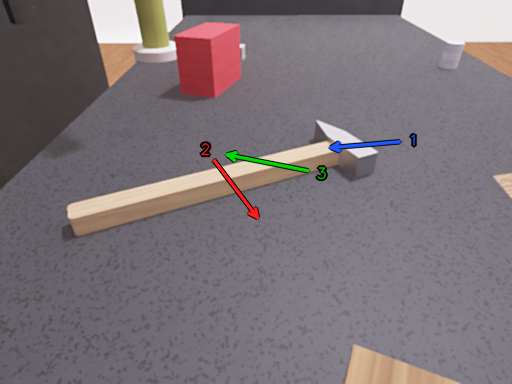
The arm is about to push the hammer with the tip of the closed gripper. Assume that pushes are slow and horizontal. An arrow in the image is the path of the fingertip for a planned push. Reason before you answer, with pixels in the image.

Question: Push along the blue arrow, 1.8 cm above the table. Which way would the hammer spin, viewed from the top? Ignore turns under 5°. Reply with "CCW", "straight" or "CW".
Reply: Center of mass: (326, 153)
Path: (399, 141) to (331, 147)
Looking along the push, its line passes 0.1 cm left of the center of mass.
That leaves almost no lever to turn it.
Answer: straight
